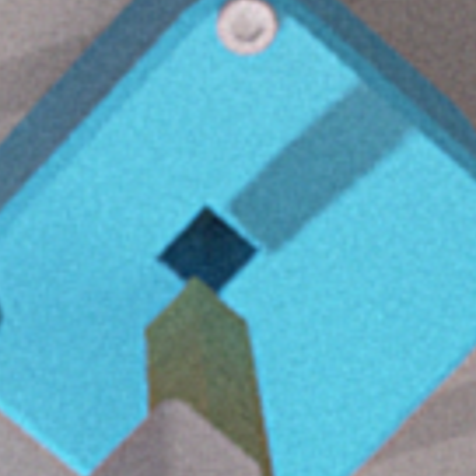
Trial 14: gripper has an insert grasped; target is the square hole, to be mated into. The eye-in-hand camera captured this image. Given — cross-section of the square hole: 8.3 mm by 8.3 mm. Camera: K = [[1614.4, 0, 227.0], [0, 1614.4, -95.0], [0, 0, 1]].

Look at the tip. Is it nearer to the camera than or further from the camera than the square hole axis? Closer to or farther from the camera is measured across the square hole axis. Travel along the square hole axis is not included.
Further
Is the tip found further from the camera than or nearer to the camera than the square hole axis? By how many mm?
3.4 mm further
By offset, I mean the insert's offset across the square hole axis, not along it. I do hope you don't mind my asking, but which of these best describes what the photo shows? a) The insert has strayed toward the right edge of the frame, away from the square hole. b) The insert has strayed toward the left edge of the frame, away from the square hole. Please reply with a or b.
b
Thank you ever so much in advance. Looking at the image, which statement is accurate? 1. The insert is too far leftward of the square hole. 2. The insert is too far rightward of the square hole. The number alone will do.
1
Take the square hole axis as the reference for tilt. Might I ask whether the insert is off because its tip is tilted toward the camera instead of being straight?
Yes
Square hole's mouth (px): [209, 254]
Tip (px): [196, 324]
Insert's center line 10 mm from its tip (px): [201, 372]
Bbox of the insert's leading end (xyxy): [143, 276, 248, 371]
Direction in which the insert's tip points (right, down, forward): [-0.07, -0.24, 0.97]
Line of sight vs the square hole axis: 22.0°
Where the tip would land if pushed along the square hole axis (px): [193, 284]
